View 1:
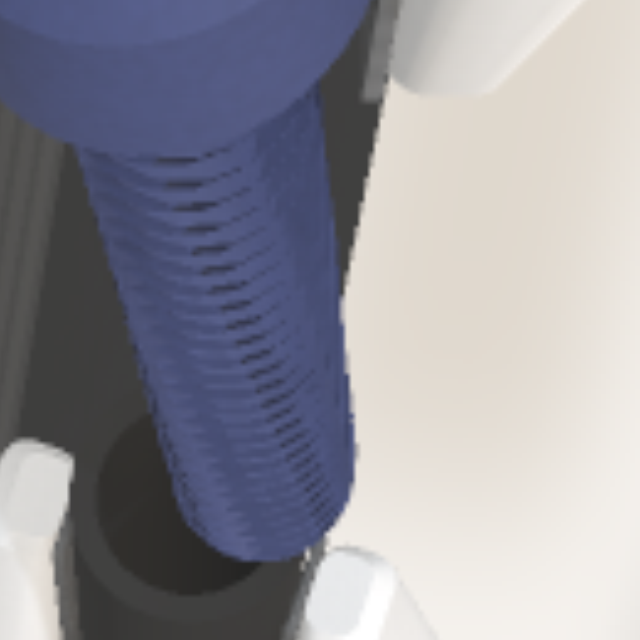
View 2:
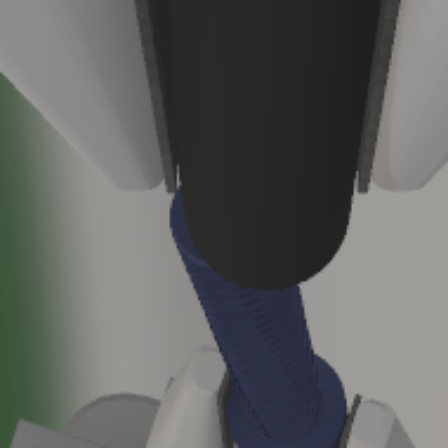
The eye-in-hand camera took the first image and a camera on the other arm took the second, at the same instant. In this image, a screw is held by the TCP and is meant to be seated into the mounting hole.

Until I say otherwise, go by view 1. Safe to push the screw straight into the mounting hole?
No. Tilt the screw's back end 8° to the right, pivoting on its tip. Move the screw 4.8 mm to the left and 0.5 mm nearer to the camera. Then push it straight in.
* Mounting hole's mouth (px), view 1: (191, 499)
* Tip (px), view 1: (266, 476)
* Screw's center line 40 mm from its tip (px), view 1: (198, 125)
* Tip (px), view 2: (223, 211)
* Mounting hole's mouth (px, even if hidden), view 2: (267, 207)
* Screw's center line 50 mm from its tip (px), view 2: (282, 398)
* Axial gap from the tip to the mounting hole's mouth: 3.5 mm
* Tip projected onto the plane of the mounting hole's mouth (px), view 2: (222, 192)
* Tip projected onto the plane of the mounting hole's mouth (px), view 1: (263, 497)
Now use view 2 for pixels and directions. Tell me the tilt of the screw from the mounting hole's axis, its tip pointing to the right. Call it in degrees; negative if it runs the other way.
-8
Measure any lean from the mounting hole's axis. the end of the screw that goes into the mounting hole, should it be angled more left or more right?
right
